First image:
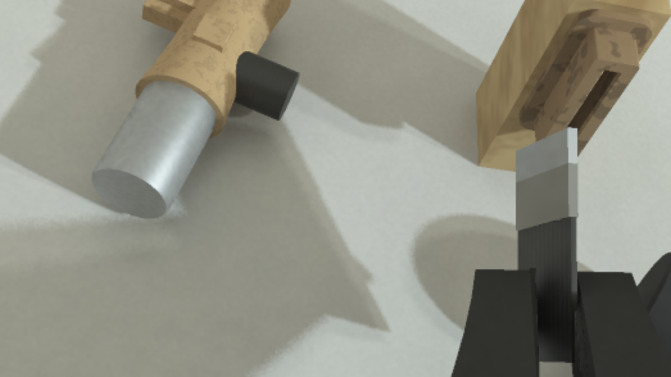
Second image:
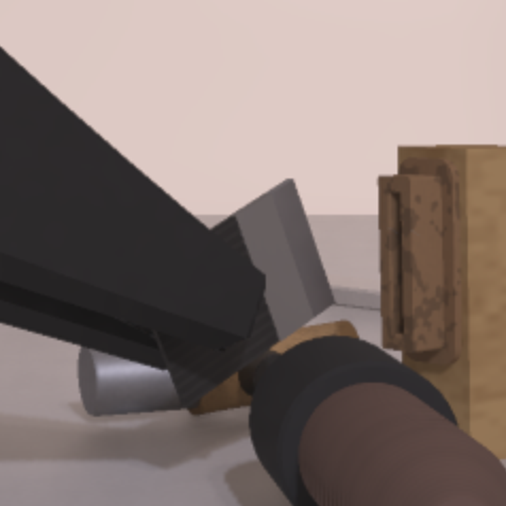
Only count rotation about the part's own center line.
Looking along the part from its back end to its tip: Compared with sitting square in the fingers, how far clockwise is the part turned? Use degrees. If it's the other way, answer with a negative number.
20
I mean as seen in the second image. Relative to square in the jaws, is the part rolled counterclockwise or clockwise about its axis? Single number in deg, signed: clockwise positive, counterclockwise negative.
20
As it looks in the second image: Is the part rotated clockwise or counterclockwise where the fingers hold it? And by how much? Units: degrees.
clockwise, 20°
